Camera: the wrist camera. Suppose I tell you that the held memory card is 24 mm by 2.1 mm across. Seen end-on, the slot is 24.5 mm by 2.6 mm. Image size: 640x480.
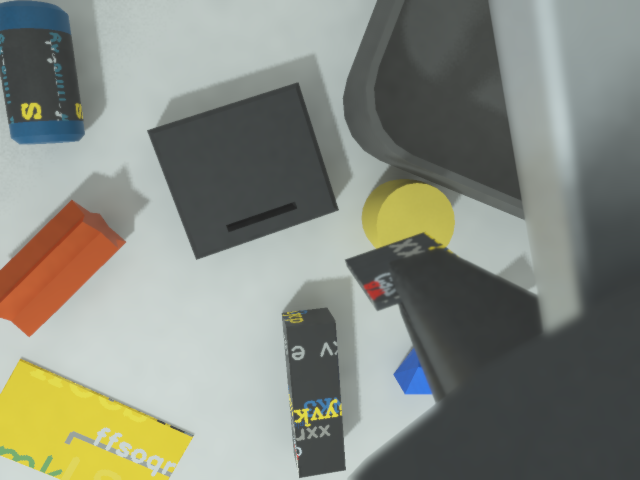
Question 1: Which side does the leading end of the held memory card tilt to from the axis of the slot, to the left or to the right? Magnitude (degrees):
0 degrees
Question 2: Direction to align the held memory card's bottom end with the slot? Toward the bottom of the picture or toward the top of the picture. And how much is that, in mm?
up, 5 mm
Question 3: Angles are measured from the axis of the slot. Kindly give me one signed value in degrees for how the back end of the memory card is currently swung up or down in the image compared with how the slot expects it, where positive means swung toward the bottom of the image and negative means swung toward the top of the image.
+7°
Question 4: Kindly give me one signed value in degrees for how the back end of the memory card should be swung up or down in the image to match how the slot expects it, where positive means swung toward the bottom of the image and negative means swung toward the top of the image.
-7°
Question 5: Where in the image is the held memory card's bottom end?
[385, 248]
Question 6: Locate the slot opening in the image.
[262, 216]
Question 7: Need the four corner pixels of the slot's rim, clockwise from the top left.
[225, 225], [295, 201], [297, 208], [228, 232]
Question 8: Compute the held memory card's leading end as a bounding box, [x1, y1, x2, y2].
[344, 231, 426, 266]
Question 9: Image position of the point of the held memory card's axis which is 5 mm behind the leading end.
[391, 254]
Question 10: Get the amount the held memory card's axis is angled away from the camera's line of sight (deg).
24 degrees
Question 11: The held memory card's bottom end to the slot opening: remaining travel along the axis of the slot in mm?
Can't tell exactly when looking along the axis: probably 30 to 49 mm. A look from the side would help.
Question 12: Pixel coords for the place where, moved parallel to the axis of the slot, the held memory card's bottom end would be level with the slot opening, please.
[355, 229]
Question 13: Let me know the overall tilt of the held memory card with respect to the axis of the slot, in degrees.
7 degrees
